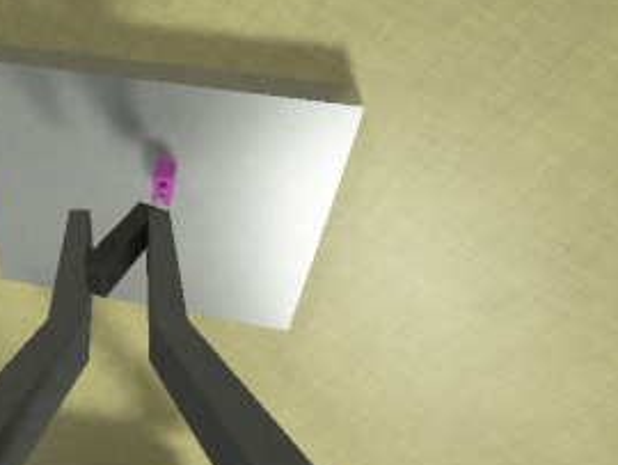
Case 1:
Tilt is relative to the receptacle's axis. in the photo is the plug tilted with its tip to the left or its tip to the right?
right
